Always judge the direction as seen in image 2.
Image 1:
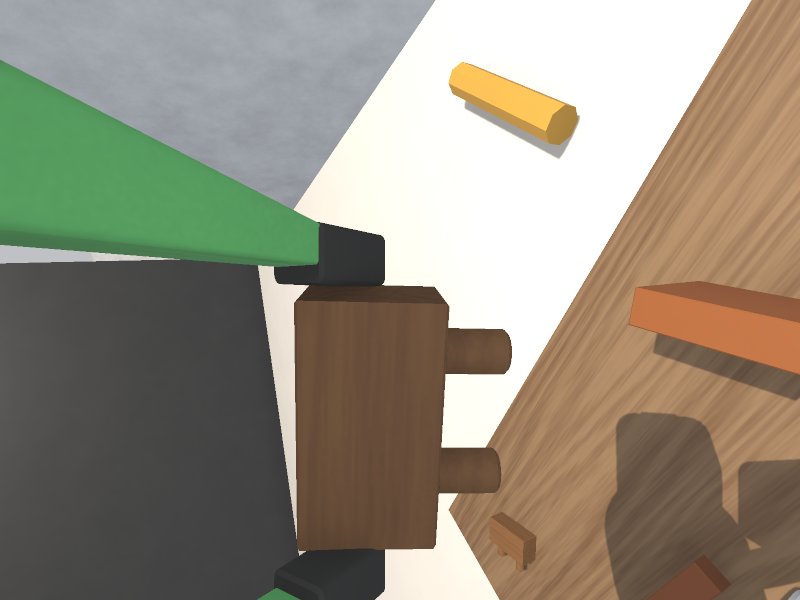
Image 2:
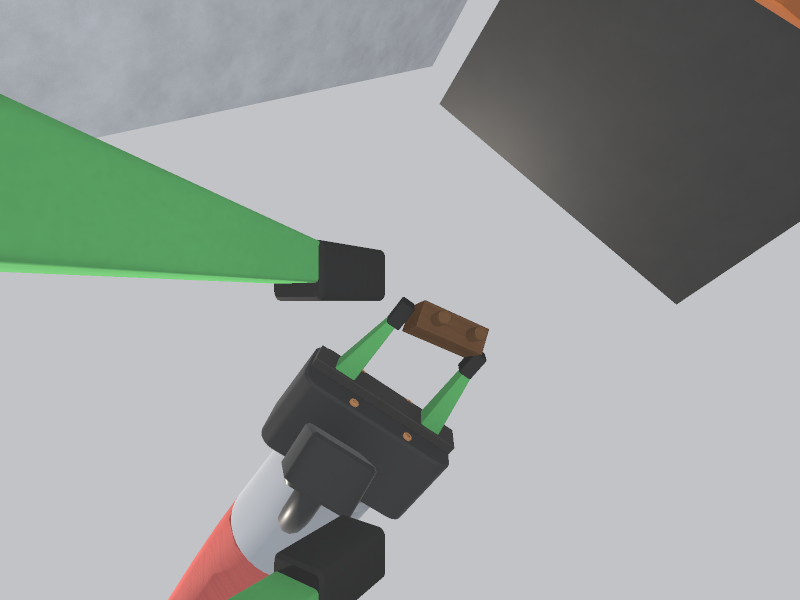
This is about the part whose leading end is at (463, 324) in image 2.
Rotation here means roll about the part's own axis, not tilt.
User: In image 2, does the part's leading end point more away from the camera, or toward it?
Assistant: toward
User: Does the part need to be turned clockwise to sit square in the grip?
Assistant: yes
